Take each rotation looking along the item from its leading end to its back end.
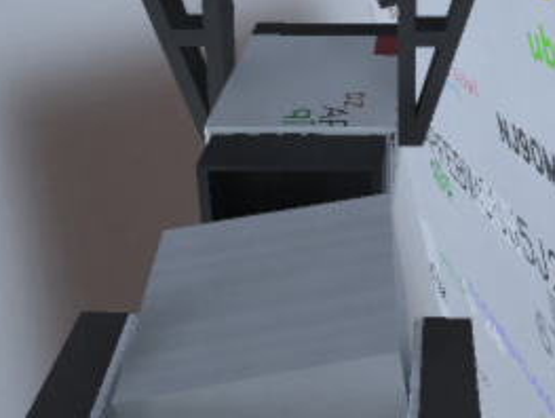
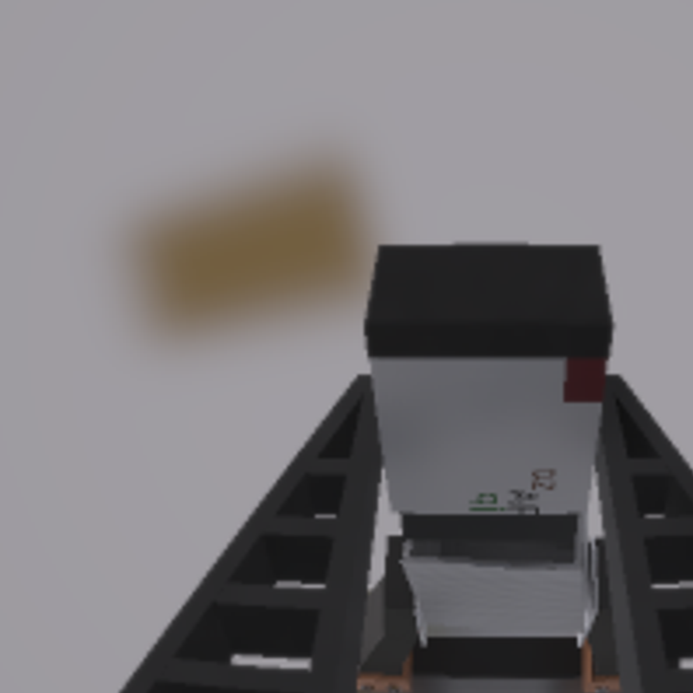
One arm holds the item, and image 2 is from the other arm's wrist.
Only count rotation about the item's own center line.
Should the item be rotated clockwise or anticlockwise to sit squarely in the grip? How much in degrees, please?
7° anticlockwise

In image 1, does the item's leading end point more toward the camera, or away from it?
Away
